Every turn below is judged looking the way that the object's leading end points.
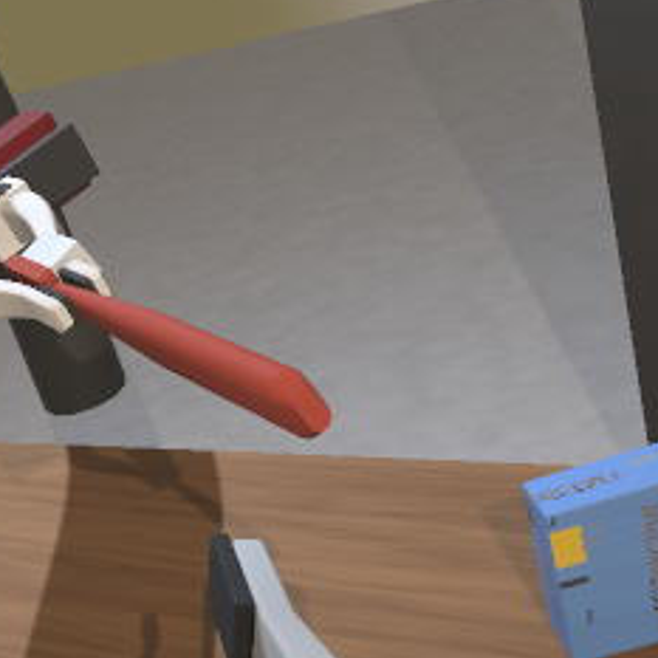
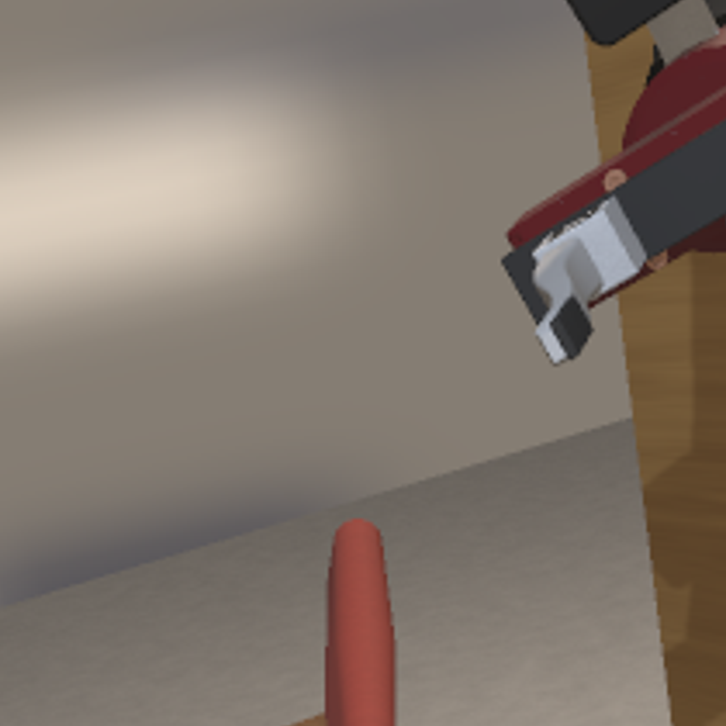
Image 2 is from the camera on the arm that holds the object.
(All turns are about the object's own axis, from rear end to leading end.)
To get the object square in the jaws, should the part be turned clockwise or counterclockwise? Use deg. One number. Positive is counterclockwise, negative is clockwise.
9
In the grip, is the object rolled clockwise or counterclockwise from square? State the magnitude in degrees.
9 deg clockwise
